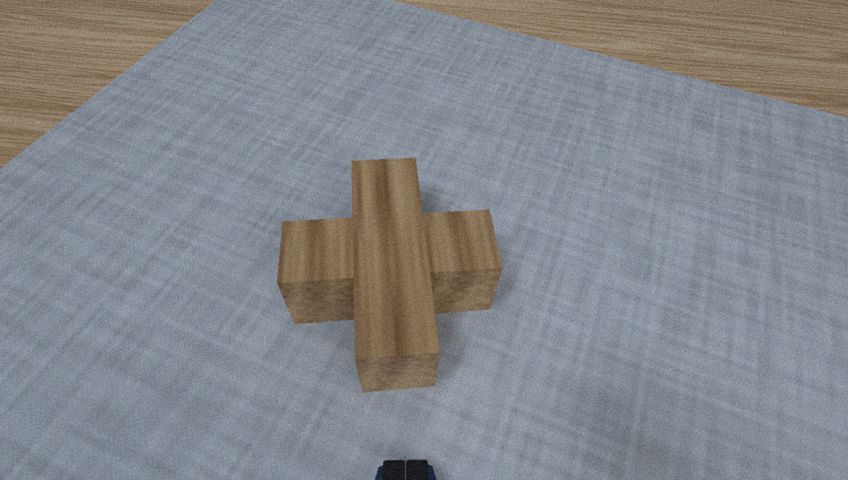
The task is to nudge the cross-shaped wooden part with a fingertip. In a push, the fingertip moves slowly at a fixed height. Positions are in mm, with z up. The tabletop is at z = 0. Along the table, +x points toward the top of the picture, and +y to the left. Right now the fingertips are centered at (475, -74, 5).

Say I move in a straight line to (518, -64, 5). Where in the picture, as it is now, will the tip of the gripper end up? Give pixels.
(377, 330)

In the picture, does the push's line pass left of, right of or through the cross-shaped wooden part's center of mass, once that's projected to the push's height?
Left of it

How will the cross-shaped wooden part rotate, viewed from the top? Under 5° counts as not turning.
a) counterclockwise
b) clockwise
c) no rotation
b
